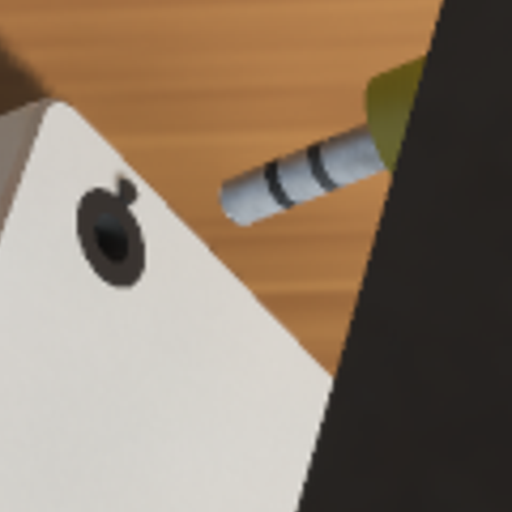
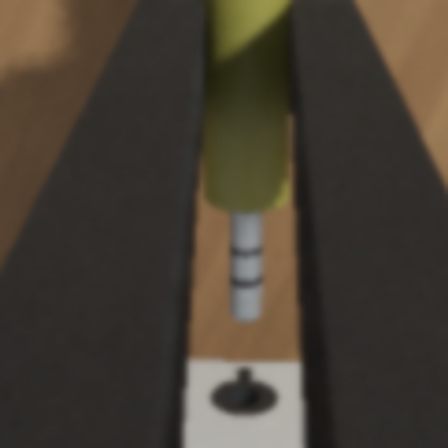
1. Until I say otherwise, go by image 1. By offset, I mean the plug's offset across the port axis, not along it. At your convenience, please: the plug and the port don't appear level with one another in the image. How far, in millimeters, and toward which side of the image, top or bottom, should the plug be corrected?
Toward the top, 0.7 mm
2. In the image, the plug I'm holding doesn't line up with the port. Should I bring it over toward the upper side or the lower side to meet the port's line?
upper
